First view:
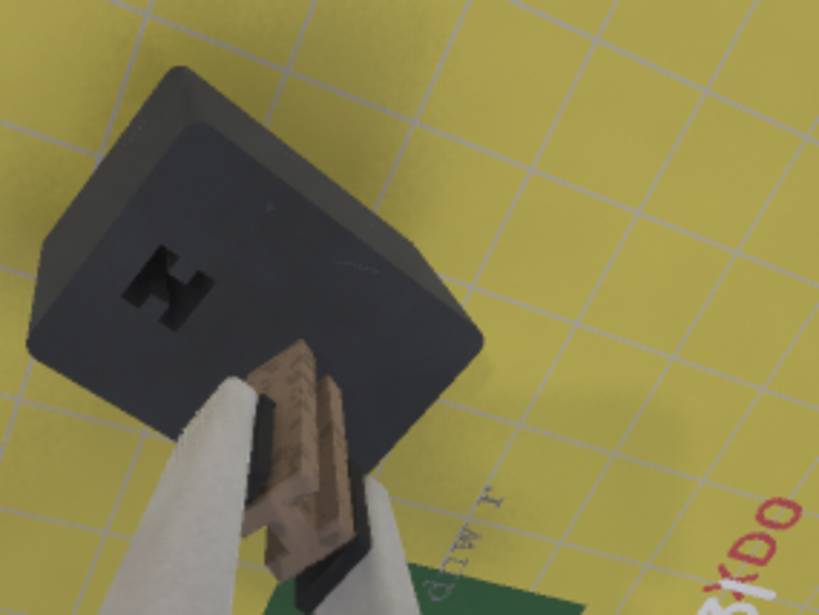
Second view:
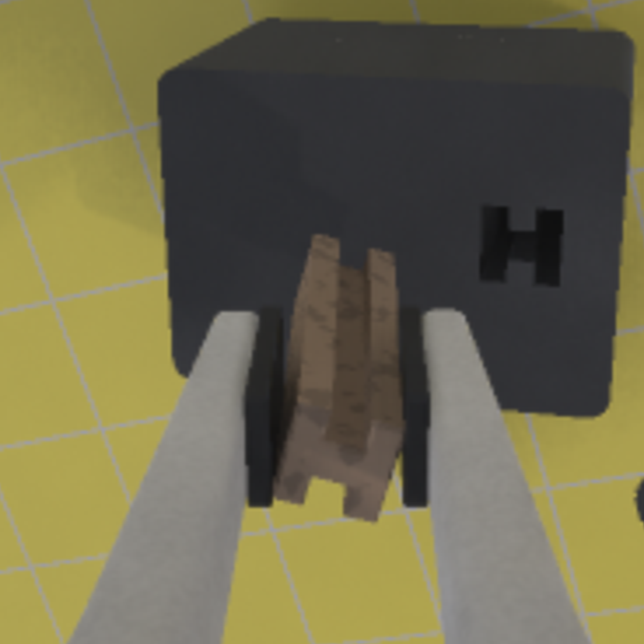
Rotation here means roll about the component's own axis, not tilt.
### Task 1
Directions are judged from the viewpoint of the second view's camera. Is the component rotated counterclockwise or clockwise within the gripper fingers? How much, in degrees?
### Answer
Clockwise, 15.7°
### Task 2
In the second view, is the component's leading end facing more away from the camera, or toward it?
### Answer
Away
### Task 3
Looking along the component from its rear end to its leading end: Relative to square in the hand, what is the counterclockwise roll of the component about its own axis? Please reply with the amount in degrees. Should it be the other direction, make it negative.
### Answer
-15.7
